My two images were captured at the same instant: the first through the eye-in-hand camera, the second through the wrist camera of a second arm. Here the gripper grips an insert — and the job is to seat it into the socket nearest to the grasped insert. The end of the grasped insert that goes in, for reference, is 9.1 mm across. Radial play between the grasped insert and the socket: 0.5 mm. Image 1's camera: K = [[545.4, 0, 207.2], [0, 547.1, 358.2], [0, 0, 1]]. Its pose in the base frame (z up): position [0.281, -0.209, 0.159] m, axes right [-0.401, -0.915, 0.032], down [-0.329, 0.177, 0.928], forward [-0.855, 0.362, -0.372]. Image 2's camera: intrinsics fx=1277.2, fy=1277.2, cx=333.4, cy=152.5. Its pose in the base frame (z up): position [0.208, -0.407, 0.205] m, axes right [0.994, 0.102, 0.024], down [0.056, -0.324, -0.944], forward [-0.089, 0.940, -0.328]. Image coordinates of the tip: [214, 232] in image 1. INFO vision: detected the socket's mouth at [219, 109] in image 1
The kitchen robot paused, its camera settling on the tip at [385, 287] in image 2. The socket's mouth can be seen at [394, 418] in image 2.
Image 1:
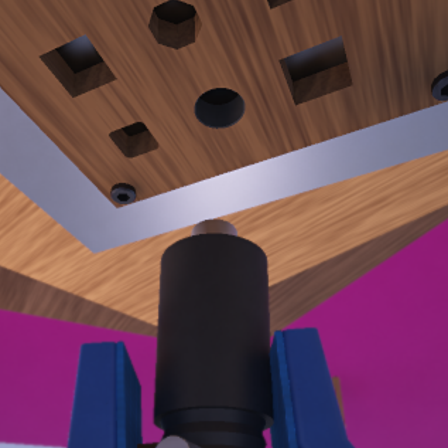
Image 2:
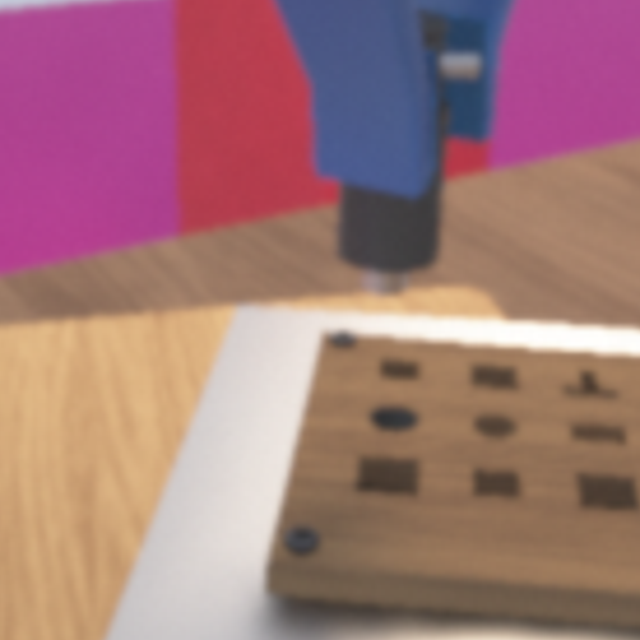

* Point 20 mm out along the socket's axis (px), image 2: [398, 329]
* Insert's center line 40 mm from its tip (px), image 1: [213, 432]
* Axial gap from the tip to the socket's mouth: 27.3 mm
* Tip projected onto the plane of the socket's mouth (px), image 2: [380, 408]
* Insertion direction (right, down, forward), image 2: [-0.02, 0.94, 0.33]
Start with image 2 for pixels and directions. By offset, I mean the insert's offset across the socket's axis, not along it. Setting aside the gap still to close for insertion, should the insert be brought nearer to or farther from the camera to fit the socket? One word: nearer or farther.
nearer
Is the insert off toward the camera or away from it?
away
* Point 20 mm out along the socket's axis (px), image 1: [223, 187]
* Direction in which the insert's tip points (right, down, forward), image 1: [0.01, -0.93, 0.37]
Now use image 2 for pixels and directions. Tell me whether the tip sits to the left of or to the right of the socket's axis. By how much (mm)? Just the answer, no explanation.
Left, 2.9 mm
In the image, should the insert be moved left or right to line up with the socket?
Right
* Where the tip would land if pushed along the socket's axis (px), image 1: [209, 125]
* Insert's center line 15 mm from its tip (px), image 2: [389, 217]
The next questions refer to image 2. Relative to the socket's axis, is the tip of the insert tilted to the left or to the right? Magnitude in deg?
Left, 1 deg
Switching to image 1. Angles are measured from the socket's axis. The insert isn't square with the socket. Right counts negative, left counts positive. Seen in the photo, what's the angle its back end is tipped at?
2°
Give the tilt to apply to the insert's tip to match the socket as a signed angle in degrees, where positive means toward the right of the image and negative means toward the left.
-2°
